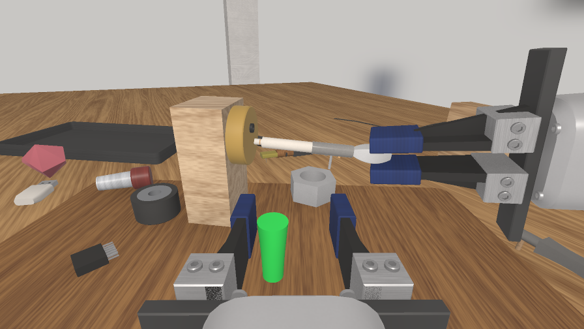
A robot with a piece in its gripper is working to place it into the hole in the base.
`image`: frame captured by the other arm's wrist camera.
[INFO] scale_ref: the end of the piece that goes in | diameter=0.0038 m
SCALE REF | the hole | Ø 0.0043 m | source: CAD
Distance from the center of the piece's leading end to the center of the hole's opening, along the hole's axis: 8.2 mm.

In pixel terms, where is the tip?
(254,141)
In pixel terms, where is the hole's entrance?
(253,128)
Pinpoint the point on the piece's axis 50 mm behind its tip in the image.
(333,149)
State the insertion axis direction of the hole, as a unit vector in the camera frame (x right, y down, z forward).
[-0.99, -0.07, 0.10]
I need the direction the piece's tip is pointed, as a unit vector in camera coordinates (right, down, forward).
[-0.99, -0.11, 0.01]
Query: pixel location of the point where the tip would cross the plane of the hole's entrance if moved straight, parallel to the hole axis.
(241,140)
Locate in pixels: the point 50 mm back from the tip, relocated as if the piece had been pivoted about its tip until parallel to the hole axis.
(334,146)
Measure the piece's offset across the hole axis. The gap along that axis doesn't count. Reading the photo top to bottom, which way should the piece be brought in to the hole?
Toward the top
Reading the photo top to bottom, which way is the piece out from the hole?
Toward the bottom
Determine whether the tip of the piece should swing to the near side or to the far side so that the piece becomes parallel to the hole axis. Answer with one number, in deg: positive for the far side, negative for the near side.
5
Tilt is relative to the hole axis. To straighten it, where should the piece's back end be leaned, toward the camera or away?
It should be leaned toward the camera.
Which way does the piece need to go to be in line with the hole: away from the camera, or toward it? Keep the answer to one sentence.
It needs to go away from the camera.
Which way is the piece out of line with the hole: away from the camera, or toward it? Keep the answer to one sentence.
It is out of line toward the camera.
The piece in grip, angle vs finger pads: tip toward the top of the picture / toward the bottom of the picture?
up
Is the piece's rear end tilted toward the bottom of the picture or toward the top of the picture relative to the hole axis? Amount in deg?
down, 3 degrees
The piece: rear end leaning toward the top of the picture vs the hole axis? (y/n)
no
